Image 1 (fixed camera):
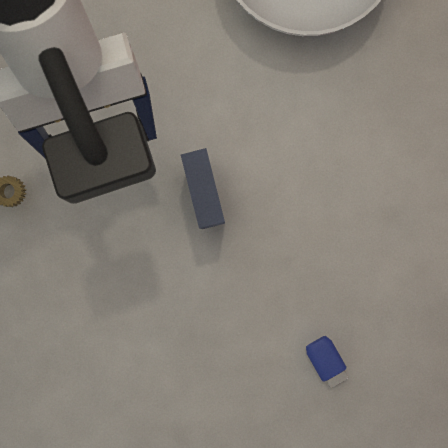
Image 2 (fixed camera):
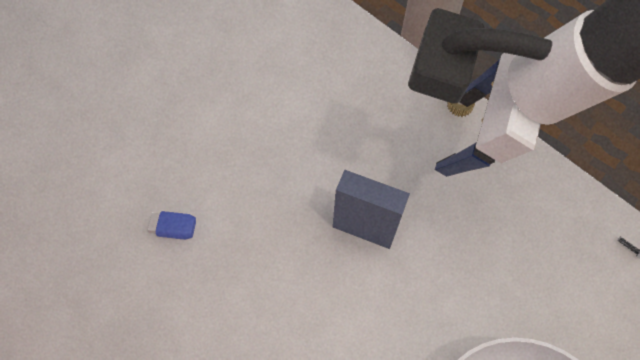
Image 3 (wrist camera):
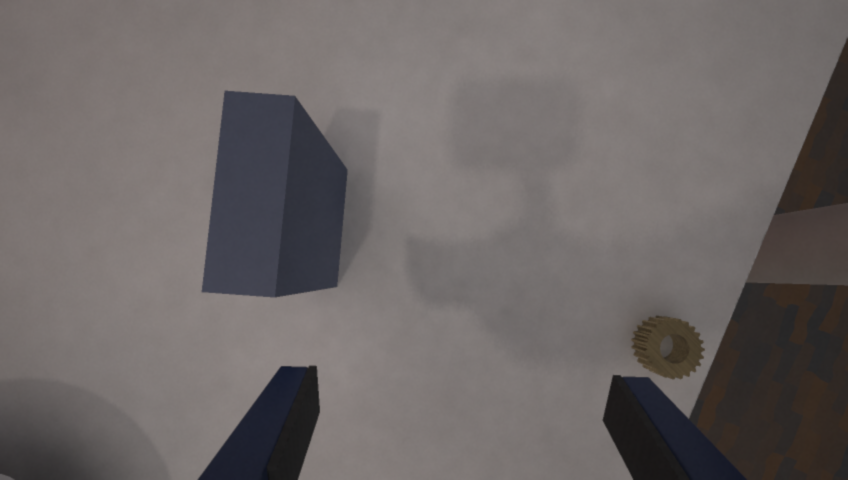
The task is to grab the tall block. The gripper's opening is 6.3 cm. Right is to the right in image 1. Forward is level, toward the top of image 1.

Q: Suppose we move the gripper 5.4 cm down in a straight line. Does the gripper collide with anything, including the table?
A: No
